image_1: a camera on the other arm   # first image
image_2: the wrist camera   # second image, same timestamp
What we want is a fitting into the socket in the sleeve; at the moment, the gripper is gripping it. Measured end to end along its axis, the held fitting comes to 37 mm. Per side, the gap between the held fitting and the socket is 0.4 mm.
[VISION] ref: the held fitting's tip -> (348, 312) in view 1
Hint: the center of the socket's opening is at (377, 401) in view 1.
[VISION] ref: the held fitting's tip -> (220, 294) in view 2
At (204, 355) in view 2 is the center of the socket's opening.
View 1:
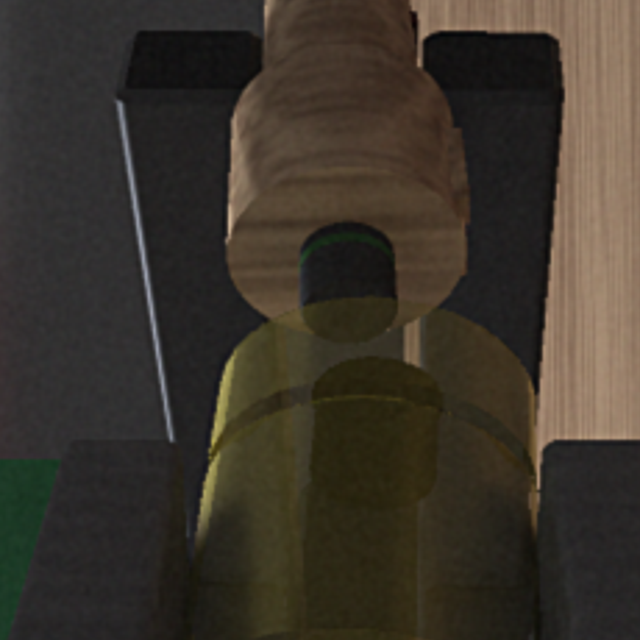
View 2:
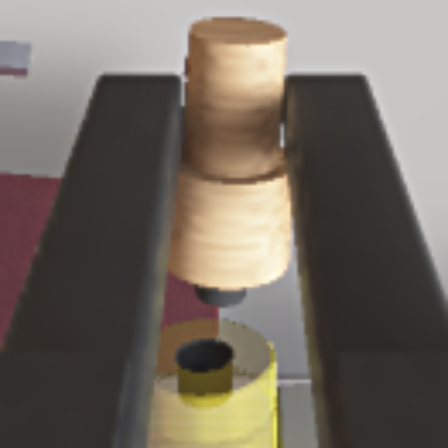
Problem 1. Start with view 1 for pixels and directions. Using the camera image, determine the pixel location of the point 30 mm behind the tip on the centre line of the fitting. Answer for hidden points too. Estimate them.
(339, 50)

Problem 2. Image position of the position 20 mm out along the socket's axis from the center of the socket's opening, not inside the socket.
(392, 186)

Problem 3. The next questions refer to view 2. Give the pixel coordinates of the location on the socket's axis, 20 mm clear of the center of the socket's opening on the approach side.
(199, 221)

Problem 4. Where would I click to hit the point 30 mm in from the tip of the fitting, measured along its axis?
(234, 80)

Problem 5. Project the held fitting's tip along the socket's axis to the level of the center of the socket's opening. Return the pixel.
(223, 372)

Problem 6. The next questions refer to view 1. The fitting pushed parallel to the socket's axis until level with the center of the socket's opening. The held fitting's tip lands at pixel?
(337, 441)

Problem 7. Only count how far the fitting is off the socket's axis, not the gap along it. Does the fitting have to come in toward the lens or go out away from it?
in

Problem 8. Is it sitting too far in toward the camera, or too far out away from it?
Too far out away from it

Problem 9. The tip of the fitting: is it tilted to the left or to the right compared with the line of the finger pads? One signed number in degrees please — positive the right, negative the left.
4

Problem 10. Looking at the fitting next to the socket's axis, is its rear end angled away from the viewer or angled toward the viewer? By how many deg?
0 degrees

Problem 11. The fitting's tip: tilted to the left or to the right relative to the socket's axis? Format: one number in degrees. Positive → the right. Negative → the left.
5

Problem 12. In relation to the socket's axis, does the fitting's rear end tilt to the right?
No

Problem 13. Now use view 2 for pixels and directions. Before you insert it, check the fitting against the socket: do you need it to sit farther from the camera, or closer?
Farther

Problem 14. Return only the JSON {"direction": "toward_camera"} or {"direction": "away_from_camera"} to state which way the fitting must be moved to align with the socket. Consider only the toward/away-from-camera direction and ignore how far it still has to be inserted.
{"direction": "away_from_camera"}
